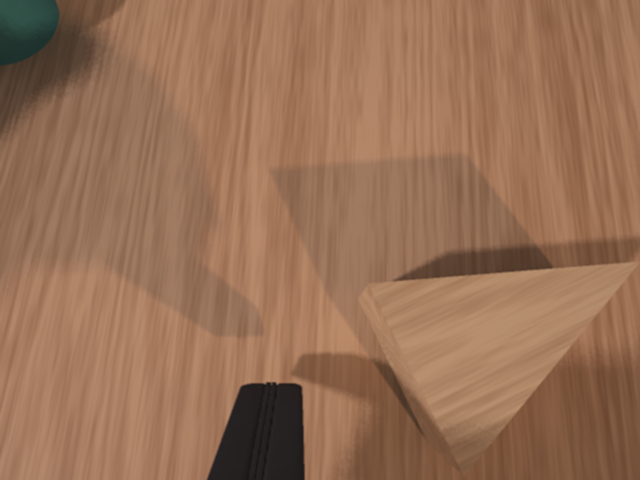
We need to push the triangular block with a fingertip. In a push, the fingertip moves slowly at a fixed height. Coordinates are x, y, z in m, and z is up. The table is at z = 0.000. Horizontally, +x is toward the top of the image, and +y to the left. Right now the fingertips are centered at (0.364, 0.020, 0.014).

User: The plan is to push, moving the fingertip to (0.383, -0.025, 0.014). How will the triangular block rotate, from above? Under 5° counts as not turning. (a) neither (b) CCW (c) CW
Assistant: c

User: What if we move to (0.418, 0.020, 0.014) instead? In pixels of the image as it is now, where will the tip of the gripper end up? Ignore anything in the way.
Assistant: (277, 202)
